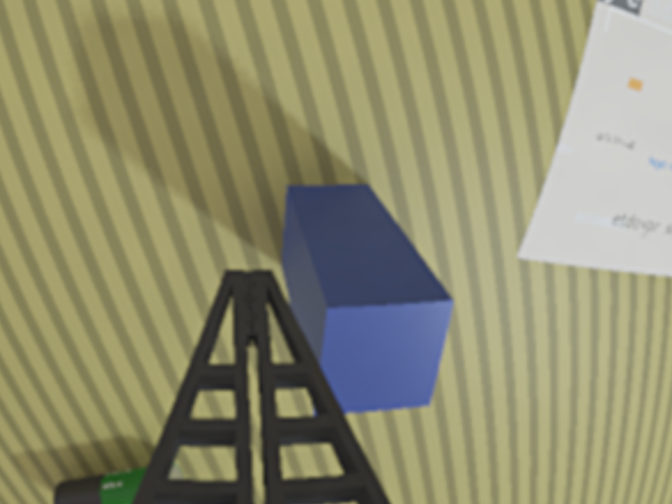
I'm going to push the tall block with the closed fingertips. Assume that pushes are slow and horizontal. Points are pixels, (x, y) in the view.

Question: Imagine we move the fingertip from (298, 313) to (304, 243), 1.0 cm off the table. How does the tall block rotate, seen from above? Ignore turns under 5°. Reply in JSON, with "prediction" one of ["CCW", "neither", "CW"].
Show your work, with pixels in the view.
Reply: In the view, it goes mostly up.
The center of mass is at (348, 280). Projected to the push's height, it's at (329, 236).
The push's line passes left of the center of mass.
Pushing up, left of the center of mass, turns it clockwise.
Answer: {"prediction": "CW"}
